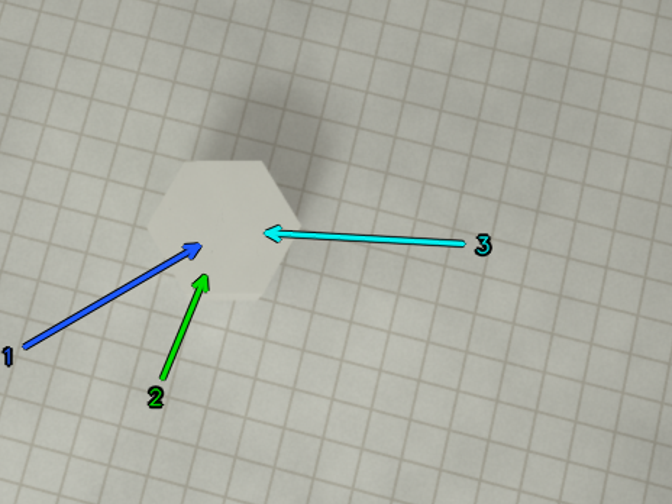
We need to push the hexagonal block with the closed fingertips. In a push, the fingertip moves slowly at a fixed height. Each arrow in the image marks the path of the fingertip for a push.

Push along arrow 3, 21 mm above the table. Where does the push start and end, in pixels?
From (462, 243) to (267, 233)

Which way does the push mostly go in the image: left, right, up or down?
left

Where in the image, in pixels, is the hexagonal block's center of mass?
(223, 235)

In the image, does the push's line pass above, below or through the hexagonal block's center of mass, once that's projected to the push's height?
Through it

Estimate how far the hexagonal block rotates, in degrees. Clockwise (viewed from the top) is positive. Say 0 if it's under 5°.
0
